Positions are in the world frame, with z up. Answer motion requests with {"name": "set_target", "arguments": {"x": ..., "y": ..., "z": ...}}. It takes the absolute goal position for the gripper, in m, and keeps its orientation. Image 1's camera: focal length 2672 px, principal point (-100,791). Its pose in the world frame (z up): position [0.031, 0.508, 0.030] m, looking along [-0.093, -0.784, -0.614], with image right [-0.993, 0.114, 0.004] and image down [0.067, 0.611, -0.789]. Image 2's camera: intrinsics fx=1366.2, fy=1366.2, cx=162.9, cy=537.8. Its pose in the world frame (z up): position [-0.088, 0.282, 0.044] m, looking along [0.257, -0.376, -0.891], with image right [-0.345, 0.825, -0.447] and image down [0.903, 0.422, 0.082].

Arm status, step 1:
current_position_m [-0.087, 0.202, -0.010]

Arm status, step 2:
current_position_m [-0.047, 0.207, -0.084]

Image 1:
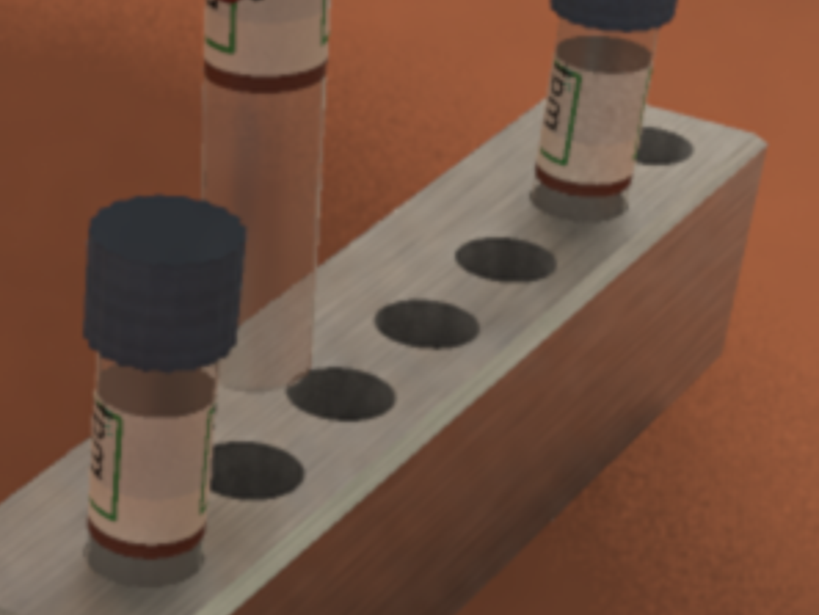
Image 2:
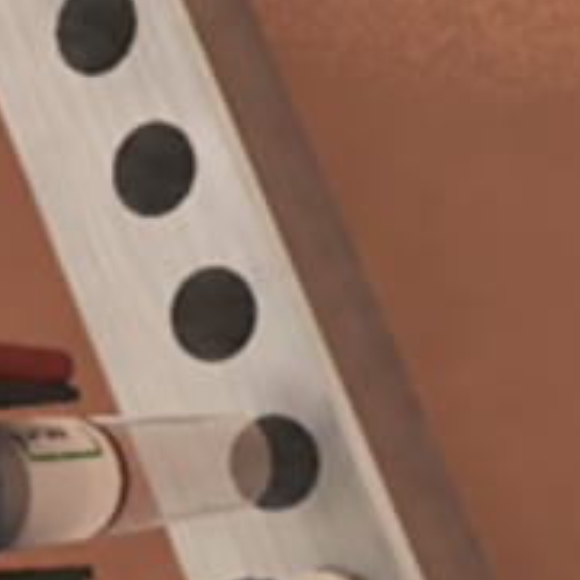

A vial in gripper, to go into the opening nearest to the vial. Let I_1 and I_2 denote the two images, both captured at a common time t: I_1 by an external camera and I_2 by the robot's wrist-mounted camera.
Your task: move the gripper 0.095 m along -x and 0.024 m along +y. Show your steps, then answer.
Now at [-0.047, 0.207, -0.084]
Move by [-0.095, 0.024, 0.000]
x: -0.047 - 0.095 = -0.142
y: 0.207 + 0.024 = 0.231
z: -0.084 + 0.000 = -0.084
Answer: {"name": "set_target", "arguments": {"x": -0.142, "y": 0.231, "z": -0.084}}
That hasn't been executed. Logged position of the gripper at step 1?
[-0.087, 0.202, -0.010]
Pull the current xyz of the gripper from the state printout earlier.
[-0.047, 0.207, -0.084]
